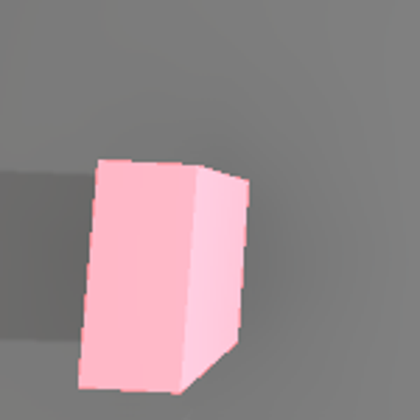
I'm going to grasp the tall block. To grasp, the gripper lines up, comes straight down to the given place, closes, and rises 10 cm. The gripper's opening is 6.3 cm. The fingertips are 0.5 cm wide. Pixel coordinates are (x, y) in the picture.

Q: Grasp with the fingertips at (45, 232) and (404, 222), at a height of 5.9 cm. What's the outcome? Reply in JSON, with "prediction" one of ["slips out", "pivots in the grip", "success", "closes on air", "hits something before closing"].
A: {"prediction": "success"}
